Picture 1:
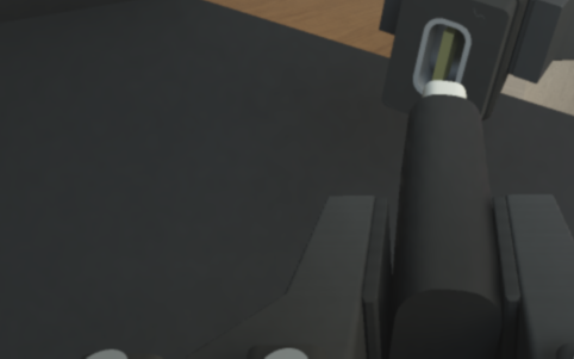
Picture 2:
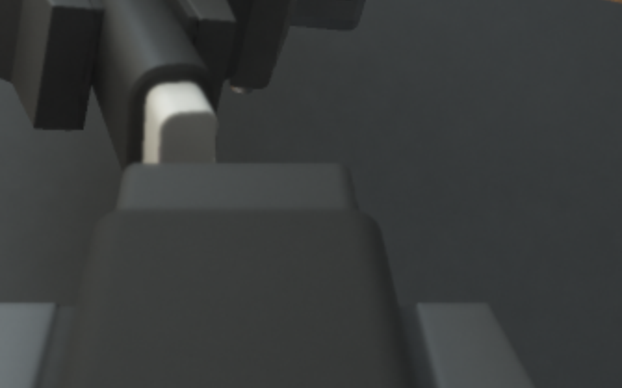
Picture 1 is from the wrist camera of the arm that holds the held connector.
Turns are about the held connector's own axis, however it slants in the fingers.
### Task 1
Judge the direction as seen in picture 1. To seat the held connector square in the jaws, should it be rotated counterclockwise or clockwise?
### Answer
counterclockwise
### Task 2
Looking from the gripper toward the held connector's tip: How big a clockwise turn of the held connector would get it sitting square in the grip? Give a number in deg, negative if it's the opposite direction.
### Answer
-8
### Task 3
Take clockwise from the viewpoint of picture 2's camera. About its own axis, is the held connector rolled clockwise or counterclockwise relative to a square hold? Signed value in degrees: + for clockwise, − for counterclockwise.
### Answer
-8
